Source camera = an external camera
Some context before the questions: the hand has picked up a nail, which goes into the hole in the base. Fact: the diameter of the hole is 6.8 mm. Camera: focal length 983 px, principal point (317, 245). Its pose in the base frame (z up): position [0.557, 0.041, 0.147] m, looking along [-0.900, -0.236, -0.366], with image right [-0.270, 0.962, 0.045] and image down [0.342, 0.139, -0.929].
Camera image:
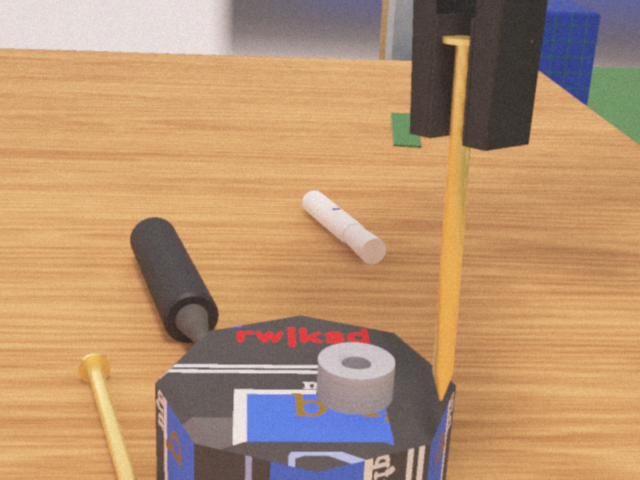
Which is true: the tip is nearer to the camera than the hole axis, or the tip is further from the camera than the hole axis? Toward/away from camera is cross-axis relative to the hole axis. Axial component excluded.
Nearer
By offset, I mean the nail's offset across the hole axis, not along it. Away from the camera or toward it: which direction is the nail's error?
Toward the camera.
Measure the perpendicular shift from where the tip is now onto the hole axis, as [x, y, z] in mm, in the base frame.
[-15.1, -21.6, 0.0]
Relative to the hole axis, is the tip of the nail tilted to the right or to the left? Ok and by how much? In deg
1.3 deg right
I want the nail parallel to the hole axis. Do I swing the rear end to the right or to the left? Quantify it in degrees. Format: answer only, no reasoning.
1.3 deg right
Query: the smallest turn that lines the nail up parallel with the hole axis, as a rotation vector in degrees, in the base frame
[-2, 4, 0]
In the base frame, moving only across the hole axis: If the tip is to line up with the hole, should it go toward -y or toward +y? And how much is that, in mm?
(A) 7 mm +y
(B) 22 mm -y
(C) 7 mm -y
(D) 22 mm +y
B
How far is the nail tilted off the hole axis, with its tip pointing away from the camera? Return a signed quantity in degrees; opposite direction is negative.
-4.3
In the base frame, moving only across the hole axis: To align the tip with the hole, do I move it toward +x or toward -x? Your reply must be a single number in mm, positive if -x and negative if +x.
+15
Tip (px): (440, 399)
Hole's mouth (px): (356, 360)
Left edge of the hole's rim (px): (341, 358)
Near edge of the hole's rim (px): (355, 367)
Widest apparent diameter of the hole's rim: 30 px
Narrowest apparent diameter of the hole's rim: 14 px
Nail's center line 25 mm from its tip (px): (449, 287)
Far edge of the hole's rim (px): (357, 353)
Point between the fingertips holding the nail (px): (468, 138)
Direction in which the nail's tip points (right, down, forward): [-0.03, 0.96, 0.29]
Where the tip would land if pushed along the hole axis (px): (439, 409)
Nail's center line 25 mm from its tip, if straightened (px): (452, 290)
